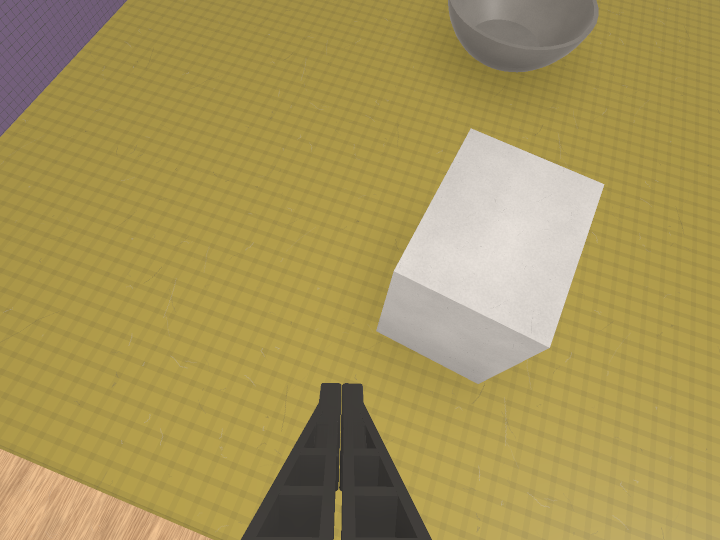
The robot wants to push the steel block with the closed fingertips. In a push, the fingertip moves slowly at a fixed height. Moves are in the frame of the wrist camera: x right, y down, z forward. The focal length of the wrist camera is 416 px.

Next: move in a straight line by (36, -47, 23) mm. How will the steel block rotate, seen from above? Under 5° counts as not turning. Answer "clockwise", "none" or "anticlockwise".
clockwise

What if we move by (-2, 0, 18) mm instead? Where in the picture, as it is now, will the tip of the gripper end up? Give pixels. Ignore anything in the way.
(338, 385)

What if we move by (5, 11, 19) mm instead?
(353, 409)

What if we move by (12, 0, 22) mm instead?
(370, 383)
